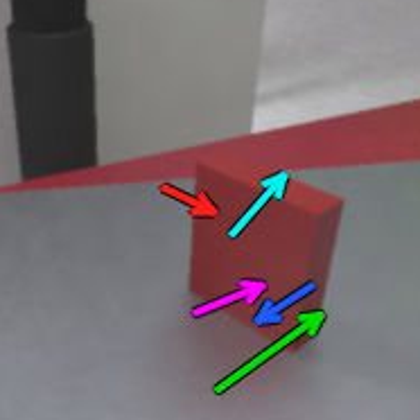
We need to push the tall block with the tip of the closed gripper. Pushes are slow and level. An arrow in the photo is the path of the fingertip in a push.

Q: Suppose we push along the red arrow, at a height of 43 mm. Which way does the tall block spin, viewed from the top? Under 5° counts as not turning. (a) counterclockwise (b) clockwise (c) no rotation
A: c
